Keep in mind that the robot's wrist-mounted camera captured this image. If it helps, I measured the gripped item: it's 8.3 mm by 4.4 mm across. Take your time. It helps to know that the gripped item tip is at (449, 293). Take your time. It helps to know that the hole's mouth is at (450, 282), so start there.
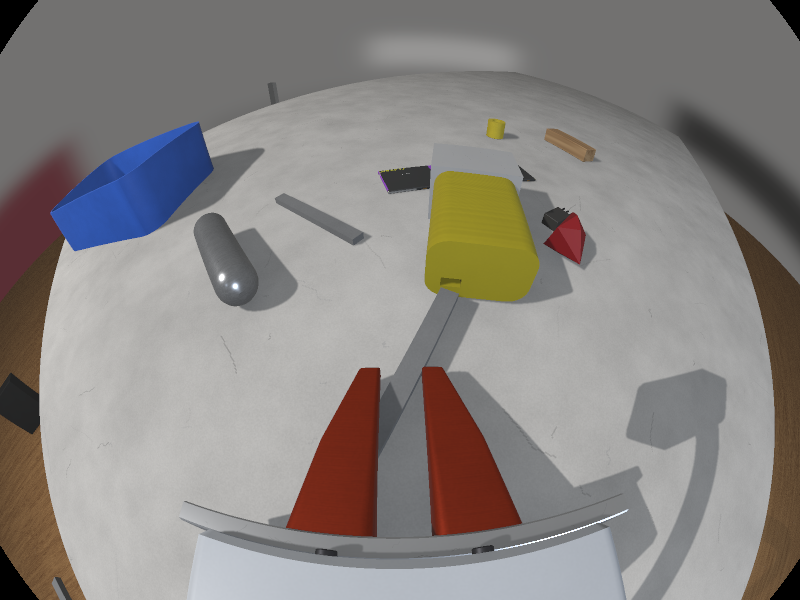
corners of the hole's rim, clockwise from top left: (440, 277), (461, 279), (460, 287), (439, 285)
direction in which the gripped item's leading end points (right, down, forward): [0.44, -0.72, 0.54]
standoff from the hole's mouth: 0.0040 m
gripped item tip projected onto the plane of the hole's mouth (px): (449, 286)
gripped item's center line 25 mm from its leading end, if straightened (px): (447, 343)
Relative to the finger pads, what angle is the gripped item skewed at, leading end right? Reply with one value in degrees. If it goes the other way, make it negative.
27
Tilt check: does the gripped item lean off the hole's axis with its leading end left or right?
right
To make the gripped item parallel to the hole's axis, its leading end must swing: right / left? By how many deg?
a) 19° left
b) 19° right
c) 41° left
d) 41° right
a
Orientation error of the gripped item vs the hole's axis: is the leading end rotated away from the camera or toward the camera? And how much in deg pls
toward, 1°
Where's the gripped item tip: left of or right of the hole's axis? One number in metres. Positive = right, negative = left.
-0.0004
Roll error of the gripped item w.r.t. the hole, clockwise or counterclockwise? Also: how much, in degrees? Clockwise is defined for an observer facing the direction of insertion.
0°
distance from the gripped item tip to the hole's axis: 0.0028 m
